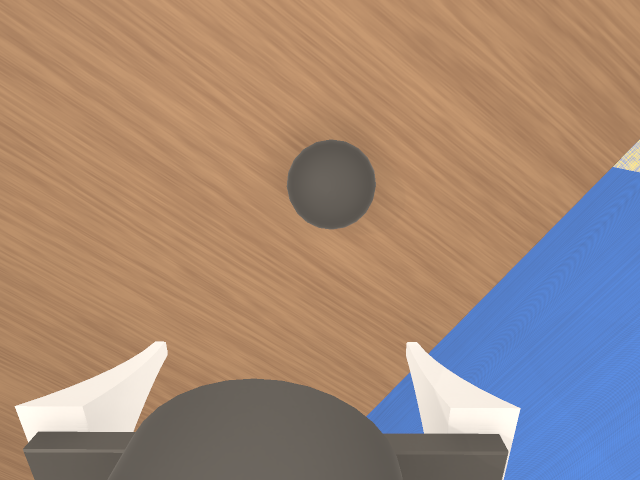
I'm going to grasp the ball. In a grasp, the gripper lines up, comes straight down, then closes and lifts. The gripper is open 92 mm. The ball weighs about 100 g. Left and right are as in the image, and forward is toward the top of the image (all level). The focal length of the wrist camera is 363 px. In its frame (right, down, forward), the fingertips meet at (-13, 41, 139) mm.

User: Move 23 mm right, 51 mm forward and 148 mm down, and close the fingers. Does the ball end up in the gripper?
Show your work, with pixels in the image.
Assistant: Open fingertips: (272, 160) and (400, 159)
Their height above the table: 52 mm
Way in: clear.
The fingers overlap it by 11 mm from their tips.
They meet a corner or a slope.
That's too steep for friction to hold.
Answer: No

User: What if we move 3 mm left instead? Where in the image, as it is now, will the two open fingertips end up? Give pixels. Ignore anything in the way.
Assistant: (158, 347) and (397, 347)

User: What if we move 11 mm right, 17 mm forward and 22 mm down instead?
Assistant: (208, 281) and (425, 281)

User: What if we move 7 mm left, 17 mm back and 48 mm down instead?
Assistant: (195, 317) and (370, 317)
